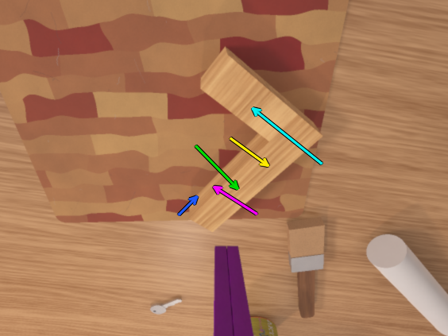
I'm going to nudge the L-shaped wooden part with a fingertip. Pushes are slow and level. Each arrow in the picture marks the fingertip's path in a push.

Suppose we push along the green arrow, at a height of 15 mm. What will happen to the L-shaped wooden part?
It slides, and turns counterclockwise by about 20° (seen from above).
